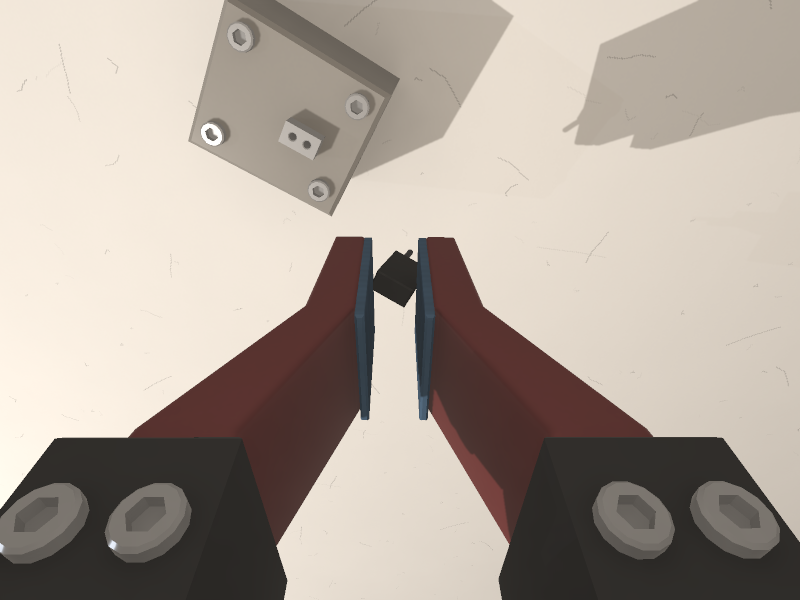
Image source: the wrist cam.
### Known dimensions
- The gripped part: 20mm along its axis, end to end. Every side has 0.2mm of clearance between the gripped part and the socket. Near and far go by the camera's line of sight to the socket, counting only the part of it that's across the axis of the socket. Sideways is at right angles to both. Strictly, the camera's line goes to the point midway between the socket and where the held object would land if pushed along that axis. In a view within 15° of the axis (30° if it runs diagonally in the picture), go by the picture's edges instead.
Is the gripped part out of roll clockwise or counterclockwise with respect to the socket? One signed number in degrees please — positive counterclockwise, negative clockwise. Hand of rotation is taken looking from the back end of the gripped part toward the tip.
+5
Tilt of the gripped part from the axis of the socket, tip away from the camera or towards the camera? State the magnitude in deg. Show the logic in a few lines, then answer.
Tip at x=416, y=255
20 mm back along its center line: x=391, y=288
If it were straight, that would be at x=413, y=301
The difference has a component of 2.0 px towards the camera
At about 4.37 px/mm, that's 2.0 / 4.37 = 0.5 mm
Its back end leans asin(0.5 / 20) = 1° that way, so its tip points away from the camera
=> away, 1 degree
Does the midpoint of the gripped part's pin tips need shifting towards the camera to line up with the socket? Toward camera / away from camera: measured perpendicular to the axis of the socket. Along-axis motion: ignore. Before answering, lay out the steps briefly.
Tip at x=416, y=255, socket at x=299, y=140
Gap along the axis ≈ 8.7 mm
Pushed straight in, it lands at x=417, y=240
Its miss has a component of 42.7 px away from the camera
Scale that way ≈ 3.98 px/mm
Offset = 42.7 / 3.98 = 10.7 mm
=> yes
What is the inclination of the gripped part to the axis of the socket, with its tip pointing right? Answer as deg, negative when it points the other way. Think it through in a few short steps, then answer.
Tip at x=416, y=255
20 mm back along its center line: x=391, y=288
If it were straight, that would be at x=413, y=301
The difference has a component of 25.4 px left
At about 5.0 px/mm, that's 25.4 / 5.0 = 5.1 mm
Its back end leans asin(5.1 / 20) = 15° that way, so its tip points right
=> +15
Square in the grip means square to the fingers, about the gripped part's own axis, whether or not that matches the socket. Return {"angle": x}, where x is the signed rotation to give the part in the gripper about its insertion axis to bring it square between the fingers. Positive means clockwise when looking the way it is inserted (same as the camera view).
{"angle": -24}
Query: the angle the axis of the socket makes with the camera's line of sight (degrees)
20 degrees
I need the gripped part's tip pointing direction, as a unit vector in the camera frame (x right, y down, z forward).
[0.28, -0.42, 0.86]
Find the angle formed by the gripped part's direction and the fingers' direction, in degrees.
19 degrees
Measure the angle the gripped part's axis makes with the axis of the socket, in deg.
15 degrees
